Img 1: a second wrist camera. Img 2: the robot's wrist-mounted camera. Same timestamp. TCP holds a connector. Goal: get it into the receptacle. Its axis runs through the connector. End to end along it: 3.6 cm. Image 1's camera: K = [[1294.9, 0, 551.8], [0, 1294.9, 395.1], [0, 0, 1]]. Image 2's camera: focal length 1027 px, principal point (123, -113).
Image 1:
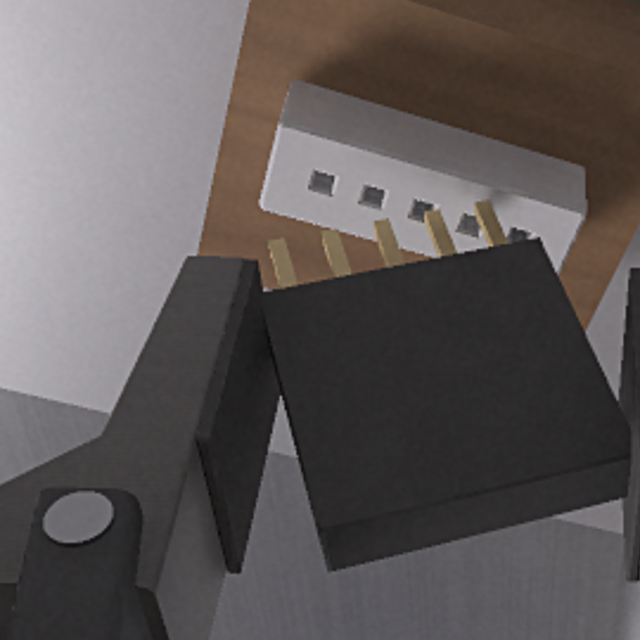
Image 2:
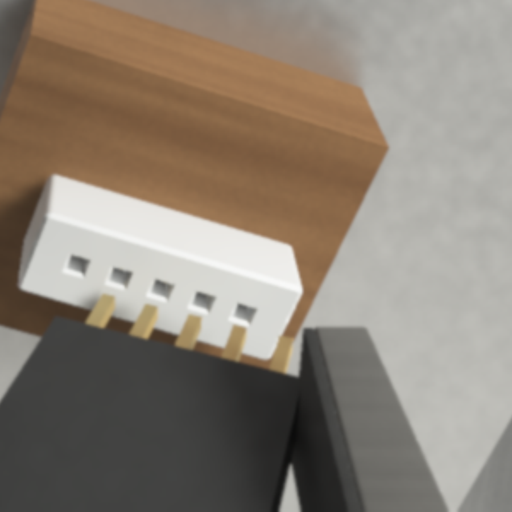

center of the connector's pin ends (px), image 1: (381, 225)
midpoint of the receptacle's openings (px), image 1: (423, 211)
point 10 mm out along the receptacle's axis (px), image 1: (415, 274)
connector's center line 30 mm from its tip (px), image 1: (466, 460)
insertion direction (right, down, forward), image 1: [0.01, -0.70, 0.71]
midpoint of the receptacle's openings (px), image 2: (160, 290)
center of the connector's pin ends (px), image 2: (195, 321)
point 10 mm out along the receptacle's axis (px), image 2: (164, 354)
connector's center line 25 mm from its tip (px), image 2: (123, 485)
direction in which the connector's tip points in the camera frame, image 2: [0.32, -0.19, 0.93]
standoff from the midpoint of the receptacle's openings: 3.8 mm
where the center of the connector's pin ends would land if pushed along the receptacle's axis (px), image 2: (192, 298)
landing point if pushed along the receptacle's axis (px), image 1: (385, 202)

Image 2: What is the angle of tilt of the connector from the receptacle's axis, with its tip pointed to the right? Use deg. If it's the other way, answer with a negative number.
18

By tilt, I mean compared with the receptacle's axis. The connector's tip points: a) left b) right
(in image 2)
b

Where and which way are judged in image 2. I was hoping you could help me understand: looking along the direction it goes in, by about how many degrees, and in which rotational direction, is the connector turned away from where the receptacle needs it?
18° counterclockwise

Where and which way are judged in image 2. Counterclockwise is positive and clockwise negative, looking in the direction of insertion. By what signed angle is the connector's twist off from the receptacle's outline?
+18°

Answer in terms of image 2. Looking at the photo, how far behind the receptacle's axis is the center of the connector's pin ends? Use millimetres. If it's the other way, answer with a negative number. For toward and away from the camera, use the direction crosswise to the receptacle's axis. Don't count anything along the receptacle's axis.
1.4

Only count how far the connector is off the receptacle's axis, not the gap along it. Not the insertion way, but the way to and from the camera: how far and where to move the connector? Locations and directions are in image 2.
1.4 mm closer to the camera

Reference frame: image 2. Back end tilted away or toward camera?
toward

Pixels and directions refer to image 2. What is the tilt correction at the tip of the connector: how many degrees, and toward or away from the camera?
8° toward the camera
